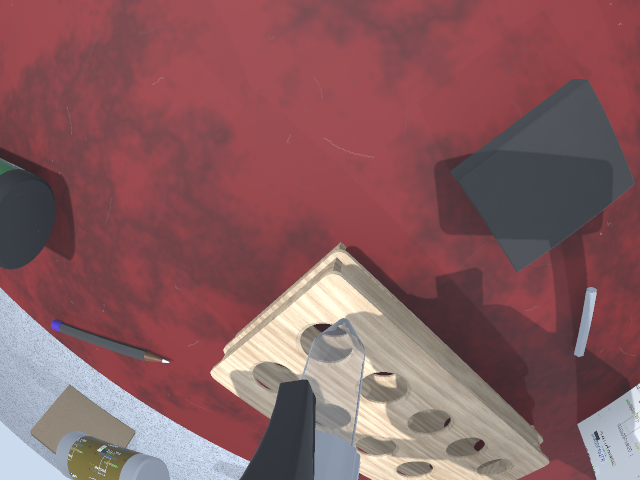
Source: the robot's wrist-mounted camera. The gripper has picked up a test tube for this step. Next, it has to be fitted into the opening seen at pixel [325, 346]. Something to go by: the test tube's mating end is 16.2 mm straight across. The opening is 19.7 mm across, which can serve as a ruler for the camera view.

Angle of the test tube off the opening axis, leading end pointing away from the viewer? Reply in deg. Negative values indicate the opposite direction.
1
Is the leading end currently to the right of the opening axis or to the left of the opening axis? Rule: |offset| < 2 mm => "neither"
Right
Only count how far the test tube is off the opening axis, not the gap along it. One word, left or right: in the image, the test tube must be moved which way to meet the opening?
left
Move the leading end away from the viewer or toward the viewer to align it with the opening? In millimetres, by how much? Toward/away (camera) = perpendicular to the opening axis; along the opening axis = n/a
17 mm away
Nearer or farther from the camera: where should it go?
farther
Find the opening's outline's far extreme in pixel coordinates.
(322, 364)
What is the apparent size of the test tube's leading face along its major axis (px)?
12
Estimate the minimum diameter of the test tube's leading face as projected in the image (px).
10
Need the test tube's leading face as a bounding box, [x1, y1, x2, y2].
[338, 318, 350, 328]
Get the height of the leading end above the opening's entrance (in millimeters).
5
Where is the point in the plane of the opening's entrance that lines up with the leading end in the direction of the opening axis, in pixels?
(345, 314)
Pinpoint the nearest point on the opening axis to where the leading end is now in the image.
(323, 355)
